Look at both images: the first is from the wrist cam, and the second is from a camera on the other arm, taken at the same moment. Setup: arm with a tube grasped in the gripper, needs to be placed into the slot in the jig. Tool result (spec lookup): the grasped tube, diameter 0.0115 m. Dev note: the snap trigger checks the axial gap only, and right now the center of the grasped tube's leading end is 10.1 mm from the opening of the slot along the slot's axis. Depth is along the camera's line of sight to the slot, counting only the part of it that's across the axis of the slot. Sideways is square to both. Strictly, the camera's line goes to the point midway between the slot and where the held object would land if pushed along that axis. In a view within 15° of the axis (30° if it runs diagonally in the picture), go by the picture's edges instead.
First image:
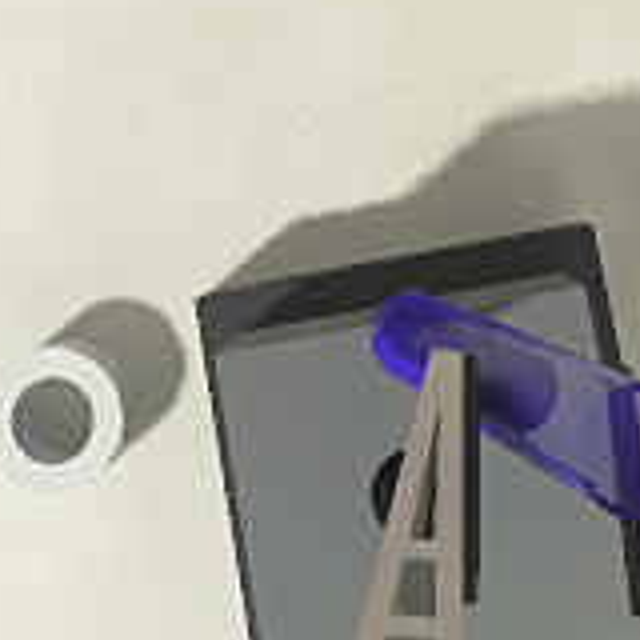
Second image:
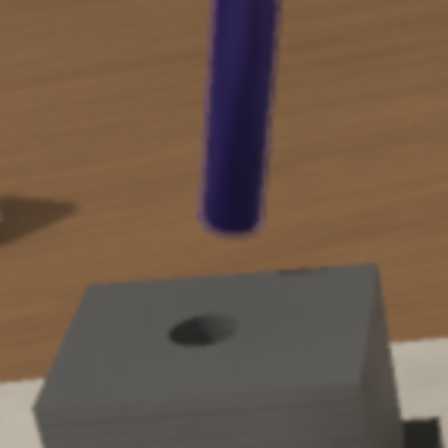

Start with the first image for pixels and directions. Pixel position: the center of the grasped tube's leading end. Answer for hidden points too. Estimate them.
[411, 334]
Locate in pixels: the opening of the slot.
[415, 495]
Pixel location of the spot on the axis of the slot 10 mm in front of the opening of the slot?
[415, 508]
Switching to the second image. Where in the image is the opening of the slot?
[204, 330]
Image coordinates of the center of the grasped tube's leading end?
[230, 225]
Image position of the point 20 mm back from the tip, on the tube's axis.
[237, 124]
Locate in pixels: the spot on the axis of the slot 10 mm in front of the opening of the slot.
[193, 277]
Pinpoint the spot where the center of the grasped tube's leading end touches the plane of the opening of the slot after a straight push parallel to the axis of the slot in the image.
[241, 275]
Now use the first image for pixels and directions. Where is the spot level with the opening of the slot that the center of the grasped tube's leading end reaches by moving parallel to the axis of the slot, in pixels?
[411, 328]
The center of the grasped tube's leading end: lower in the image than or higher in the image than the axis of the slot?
higher
